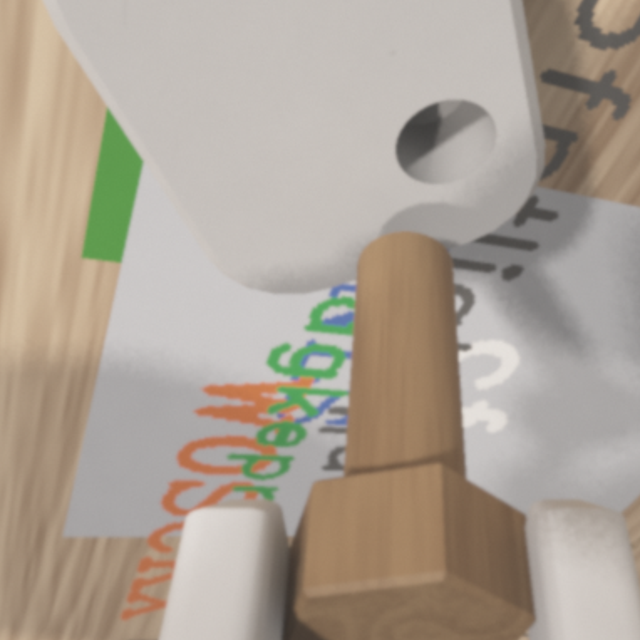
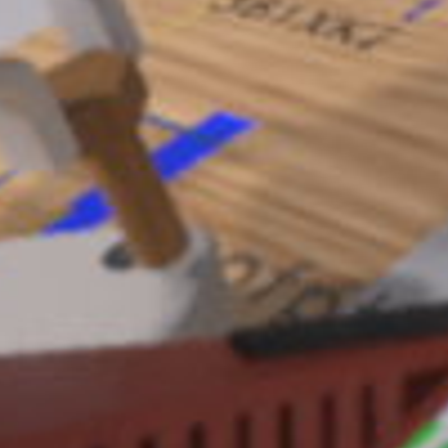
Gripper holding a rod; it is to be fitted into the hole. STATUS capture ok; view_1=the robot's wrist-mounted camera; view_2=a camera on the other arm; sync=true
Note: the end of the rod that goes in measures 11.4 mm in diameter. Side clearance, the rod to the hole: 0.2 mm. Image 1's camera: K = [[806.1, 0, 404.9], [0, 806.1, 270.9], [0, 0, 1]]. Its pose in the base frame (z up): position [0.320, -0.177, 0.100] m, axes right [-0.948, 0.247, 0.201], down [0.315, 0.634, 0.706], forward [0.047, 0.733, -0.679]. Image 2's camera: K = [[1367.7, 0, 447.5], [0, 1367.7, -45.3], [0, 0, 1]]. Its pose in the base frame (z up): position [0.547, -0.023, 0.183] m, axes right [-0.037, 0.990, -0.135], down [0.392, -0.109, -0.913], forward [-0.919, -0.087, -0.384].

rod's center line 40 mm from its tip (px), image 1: (405, 598)
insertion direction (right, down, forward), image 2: [0.13, 0.91, 0.38]
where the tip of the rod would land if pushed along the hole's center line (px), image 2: (170, 275)
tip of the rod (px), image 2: (163, 248)
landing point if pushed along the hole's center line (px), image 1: (394, 231)
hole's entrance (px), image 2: (130, 253)
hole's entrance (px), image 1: (446, 143)
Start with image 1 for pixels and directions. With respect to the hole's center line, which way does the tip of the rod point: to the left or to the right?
right
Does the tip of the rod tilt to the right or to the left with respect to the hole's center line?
right
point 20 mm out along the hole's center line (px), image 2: (107, 170)
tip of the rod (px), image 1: (405, 268)
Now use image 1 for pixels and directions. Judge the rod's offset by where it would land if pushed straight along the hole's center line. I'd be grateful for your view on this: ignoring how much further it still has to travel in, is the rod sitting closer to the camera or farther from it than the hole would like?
farther
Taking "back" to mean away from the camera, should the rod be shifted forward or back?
forward
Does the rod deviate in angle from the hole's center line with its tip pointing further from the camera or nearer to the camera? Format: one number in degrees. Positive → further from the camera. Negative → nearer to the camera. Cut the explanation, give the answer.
6
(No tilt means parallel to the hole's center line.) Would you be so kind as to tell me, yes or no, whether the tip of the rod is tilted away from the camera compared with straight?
Yes
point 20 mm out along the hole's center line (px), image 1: (494, 267)
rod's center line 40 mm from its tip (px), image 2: (85, 94)
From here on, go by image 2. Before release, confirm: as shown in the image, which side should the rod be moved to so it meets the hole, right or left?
Left
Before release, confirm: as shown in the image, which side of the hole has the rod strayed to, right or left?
Right
